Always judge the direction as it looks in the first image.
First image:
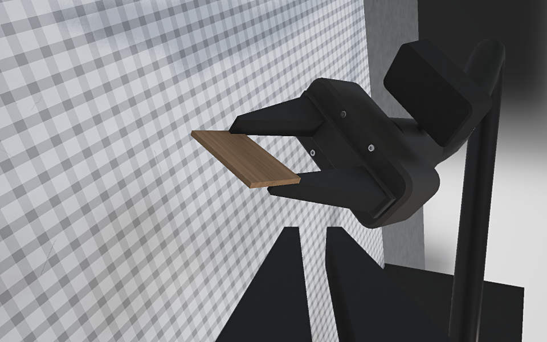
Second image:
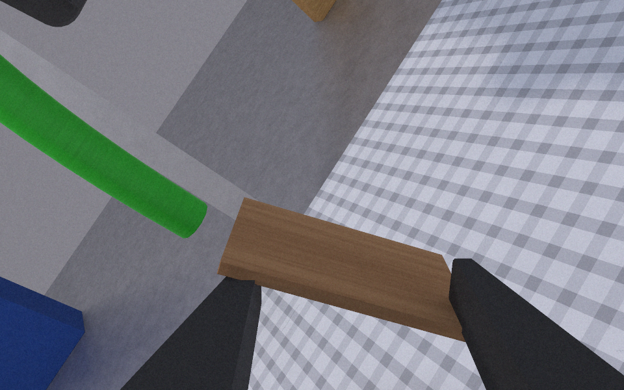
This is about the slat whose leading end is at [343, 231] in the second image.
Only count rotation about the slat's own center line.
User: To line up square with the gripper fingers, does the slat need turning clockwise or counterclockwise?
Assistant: Clockwise
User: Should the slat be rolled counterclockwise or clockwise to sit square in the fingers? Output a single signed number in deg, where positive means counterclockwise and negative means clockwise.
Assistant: -17
